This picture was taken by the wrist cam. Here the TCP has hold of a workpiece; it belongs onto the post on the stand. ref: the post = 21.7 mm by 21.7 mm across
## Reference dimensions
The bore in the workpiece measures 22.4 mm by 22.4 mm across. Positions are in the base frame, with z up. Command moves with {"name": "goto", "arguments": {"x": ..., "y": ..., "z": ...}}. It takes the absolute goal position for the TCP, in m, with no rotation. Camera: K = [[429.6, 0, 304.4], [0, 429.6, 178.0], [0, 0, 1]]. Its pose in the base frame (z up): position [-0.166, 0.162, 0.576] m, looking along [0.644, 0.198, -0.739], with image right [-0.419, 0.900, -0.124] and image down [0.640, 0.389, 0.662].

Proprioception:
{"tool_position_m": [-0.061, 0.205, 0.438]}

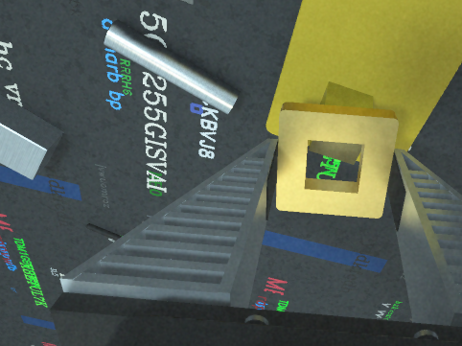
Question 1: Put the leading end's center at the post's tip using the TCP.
{"name": "goto", "arguments": {"x": -0.065, "y": 0.205, "z": 0.430}}
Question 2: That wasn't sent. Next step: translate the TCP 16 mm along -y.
{"name": "goto", "arguments": {"x": -0.061, "y": 0.189, "z": 0.438}}
